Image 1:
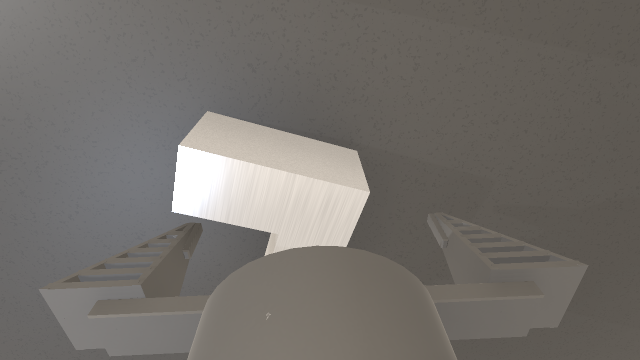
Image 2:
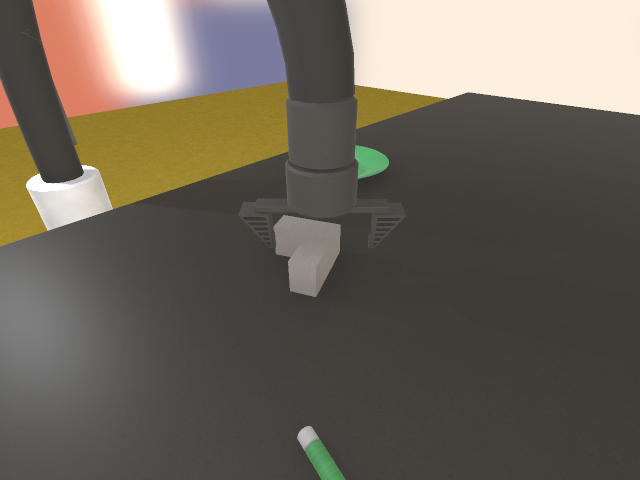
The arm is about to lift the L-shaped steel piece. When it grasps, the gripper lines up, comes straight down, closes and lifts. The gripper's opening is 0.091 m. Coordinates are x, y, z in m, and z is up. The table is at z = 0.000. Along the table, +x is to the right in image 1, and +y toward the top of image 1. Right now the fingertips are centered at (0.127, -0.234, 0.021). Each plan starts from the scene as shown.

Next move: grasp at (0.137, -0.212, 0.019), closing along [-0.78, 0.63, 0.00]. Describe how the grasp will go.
It slips out as the fingers close.

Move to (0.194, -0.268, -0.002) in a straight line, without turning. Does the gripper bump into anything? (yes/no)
yes

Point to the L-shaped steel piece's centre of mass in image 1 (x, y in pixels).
(285, 216)

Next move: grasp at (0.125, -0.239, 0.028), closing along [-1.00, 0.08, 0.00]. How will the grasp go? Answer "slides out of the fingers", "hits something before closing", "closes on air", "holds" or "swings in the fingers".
holds

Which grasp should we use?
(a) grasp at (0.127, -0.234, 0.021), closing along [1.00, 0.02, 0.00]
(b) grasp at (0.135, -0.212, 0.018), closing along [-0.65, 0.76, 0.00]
(a)

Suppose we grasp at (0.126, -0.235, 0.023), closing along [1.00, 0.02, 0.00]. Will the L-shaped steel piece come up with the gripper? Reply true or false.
true

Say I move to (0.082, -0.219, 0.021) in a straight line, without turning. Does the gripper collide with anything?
Yes.

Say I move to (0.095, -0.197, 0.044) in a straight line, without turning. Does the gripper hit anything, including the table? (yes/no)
no

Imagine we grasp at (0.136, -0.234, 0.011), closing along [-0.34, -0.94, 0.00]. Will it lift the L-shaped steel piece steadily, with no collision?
No

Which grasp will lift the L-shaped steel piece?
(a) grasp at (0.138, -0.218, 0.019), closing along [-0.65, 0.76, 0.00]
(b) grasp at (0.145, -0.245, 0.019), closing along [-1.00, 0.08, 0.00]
(b)
